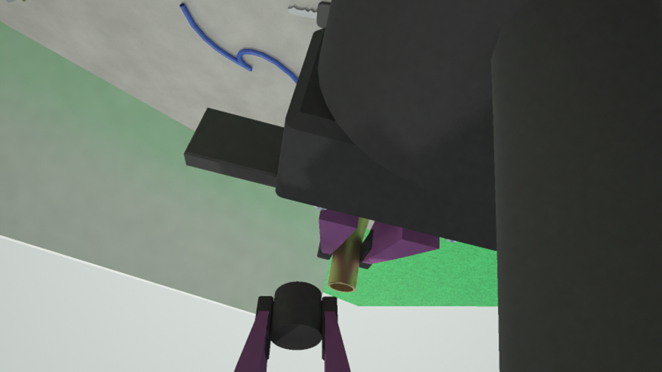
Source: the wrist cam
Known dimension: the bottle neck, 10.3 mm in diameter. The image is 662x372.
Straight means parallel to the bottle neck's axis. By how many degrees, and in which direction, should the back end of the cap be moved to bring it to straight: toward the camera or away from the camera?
18°, away from the camera

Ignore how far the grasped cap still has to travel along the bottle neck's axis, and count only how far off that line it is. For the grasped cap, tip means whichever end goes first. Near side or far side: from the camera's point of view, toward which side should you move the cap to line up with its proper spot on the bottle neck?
Near side

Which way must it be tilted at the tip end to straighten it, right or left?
right

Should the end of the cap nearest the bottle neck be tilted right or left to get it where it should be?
right

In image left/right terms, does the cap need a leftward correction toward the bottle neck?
No
